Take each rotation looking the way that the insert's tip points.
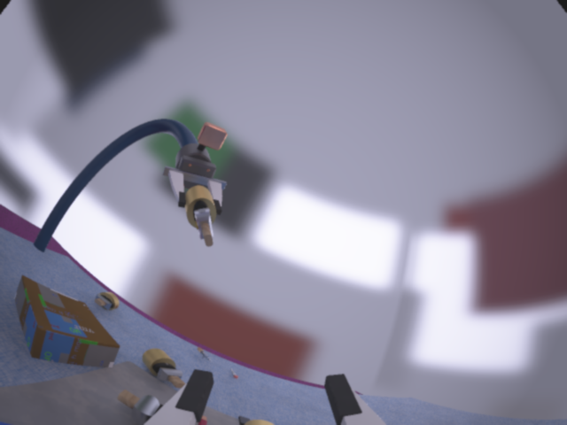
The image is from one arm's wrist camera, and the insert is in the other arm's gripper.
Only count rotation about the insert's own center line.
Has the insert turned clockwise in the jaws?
Yes
